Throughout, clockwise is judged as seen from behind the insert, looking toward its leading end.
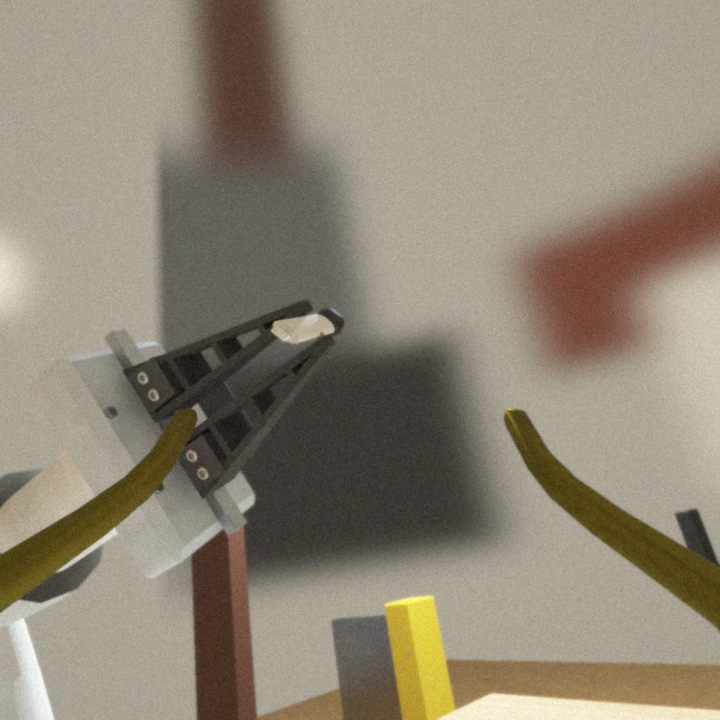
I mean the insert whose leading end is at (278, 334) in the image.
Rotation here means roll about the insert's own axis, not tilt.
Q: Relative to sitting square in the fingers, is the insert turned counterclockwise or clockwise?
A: Clockwise
